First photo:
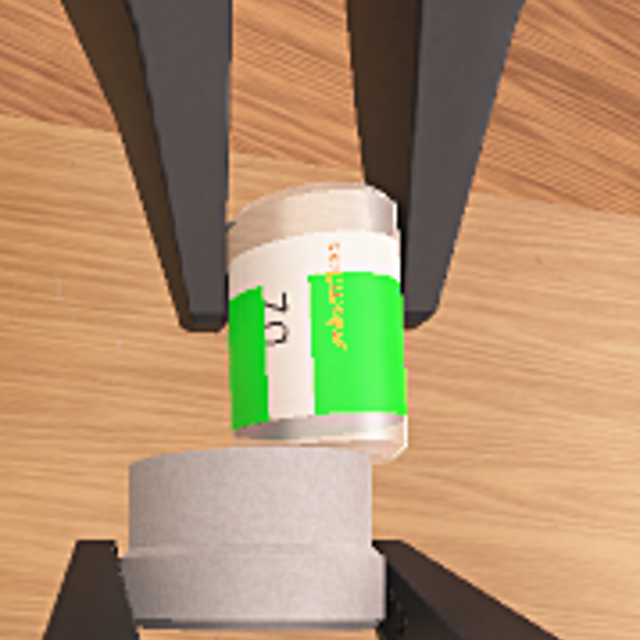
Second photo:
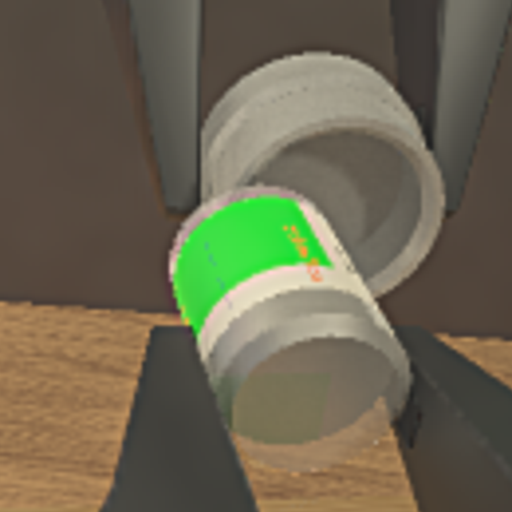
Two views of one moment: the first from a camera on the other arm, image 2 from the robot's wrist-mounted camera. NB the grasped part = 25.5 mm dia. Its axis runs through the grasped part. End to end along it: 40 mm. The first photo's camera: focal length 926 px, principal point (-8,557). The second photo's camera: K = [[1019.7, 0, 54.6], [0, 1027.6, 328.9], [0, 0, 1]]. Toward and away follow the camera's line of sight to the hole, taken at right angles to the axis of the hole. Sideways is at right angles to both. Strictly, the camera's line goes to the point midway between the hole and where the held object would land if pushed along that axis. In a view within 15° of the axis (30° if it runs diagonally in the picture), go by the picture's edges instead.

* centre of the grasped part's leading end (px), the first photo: (318,465)
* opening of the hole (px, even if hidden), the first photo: (245,464)
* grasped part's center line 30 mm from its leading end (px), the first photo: (309,272)
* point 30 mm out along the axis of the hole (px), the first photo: (243,264)
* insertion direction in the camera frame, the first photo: [0.00, 1.00, -0.04]
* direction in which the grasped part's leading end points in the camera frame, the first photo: [0.04, 1.00, -0.02]
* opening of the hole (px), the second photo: (332,220)
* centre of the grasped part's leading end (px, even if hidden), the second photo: (247,253)
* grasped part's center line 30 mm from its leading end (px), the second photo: (296,363)
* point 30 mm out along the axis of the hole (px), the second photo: (388,330)
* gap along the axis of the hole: 1 mm
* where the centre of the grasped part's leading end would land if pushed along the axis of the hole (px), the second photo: (247,251)
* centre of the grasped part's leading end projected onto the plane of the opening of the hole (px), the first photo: (318,469)

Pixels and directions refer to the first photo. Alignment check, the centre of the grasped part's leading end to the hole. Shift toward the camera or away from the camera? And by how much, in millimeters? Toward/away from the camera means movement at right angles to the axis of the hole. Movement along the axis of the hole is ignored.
toward, 9 mm

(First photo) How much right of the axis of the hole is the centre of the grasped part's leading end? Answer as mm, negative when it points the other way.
+11

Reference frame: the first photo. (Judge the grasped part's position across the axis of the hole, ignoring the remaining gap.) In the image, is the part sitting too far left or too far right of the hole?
Right

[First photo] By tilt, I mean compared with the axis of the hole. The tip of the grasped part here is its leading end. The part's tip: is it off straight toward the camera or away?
Away, by 2°.

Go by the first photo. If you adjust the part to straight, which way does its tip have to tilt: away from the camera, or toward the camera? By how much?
Toward the camera, 2 degrees

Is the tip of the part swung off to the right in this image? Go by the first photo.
Yes.

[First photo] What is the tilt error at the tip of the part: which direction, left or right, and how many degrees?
Right, 2°
